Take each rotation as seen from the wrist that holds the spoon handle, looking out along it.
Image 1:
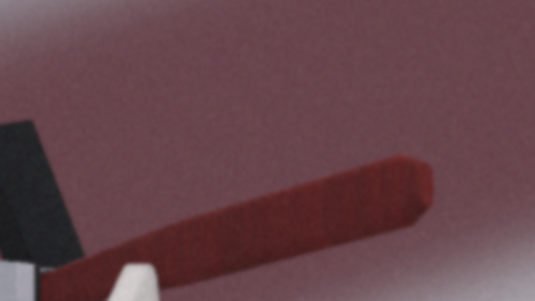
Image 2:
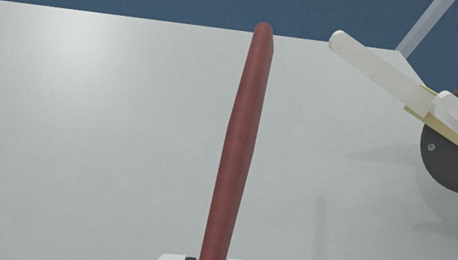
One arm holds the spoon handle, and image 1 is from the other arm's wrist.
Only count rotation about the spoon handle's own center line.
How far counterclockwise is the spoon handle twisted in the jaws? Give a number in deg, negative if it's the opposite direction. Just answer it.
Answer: 5
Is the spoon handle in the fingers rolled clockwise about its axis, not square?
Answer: No
